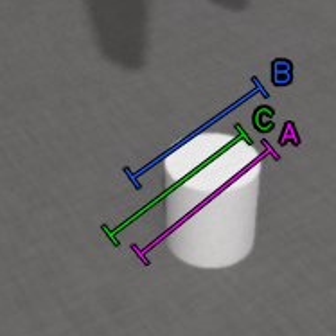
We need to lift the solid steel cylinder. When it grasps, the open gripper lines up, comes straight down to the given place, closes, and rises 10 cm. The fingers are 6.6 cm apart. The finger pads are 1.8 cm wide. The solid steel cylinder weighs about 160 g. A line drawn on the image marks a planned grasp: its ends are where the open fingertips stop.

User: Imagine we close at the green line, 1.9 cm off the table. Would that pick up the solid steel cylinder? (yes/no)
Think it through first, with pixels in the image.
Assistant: Open fingertips: (110, 235) and (243, 134)
Way in: clear.
The fingers overlap it by 1.2 cm from their tips.
Width at the pads: 2.8 cm
Once gripped, the pads press on it head-on.
Weight: about 160 g
Center of mass: (211, 200), 0.9 cm horizontally from the middle of where it's gripped
The pads can hold that.
Answer: yes
